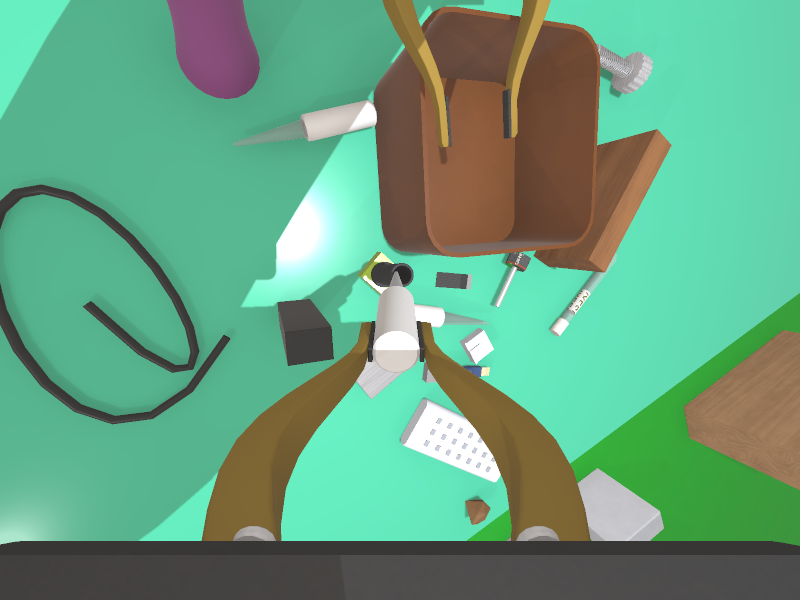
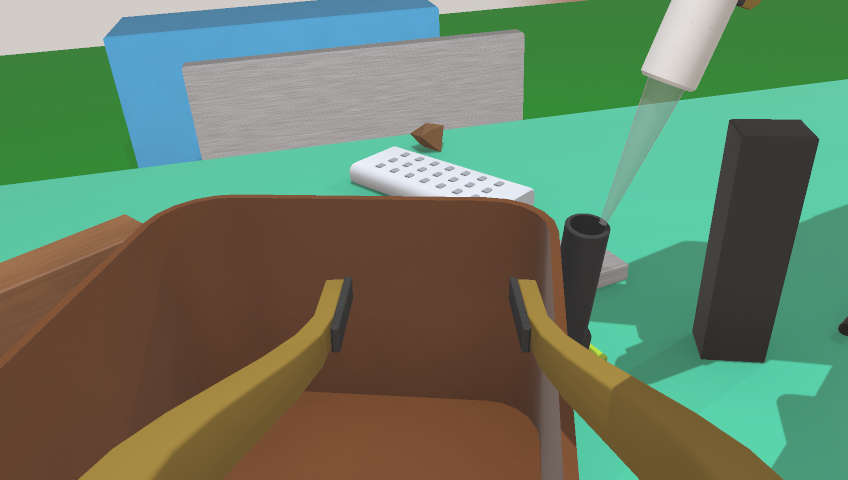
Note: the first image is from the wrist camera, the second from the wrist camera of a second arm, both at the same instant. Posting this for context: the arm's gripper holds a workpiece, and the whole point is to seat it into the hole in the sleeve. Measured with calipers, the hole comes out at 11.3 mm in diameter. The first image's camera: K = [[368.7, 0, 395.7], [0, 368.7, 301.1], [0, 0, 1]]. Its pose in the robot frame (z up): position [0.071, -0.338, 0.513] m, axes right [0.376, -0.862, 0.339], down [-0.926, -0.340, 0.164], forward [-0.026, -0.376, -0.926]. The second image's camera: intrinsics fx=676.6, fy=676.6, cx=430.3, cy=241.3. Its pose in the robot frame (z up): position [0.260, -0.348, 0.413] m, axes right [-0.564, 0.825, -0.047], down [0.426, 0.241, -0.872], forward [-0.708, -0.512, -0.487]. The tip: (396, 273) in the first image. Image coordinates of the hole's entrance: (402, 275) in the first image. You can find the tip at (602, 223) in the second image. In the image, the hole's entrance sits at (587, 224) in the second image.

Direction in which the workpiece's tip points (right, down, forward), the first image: [0.00, -0.37, 0.93]
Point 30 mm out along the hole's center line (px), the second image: (605, 138)
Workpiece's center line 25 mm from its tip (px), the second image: (636, 148)
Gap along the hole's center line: 1.9 mm
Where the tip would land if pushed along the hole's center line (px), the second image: (601, 229)
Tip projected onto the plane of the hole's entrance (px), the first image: (395, 273)
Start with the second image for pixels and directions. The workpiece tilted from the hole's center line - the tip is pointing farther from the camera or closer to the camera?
Closer
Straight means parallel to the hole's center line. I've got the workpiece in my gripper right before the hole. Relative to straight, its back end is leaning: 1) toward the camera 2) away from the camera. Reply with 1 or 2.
2
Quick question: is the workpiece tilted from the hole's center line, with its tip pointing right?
No
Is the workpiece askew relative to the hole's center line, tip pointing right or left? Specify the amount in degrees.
12° left
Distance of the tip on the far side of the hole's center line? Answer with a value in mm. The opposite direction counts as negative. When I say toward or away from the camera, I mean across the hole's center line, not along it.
-0.8
